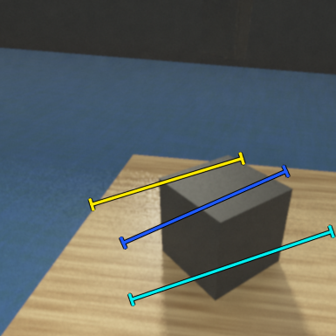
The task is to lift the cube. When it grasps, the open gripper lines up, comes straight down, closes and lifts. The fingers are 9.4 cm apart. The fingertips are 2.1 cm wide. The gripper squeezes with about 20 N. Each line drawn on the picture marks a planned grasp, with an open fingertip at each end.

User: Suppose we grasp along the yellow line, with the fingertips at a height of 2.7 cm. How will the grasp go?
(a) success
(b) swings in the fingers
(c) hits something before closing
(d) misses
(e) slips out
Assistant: d
